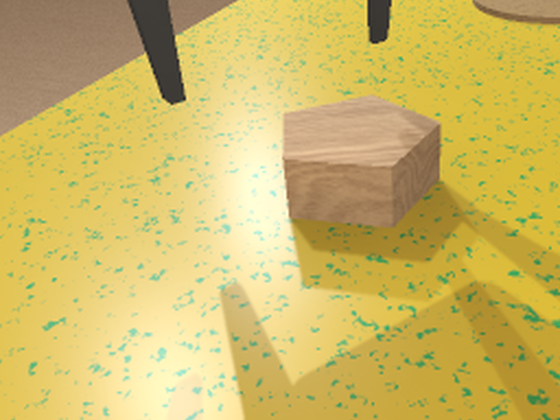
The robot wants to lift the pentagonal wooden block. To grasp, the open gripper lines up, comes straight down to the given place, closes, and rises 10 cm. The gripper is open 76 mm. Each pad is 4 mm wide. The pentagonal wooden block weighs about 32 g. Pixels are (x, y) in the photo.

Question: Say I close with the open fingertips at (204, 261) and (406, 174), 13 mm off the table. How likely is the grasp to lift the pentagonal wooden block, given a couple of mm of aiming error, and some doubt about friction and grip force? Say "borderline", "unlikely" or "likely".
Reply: unlikely
